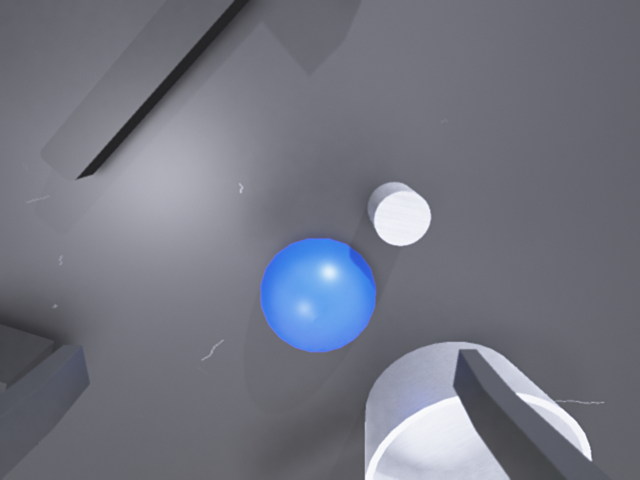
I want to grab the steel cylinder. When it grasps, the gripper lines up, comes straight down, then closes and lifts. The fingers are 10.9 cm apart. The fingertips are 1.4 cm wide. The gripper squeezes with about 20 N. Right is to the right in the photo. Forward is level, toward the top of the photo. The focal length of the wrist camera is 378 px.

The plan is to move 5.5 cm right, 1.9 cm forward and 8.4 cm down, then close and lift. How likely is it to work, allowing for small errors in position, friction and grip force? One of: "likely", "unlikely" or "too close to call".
likely

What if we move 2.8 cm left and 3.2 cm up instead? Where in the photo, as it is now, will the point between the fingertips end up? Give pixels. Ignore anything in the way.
(127, 464)
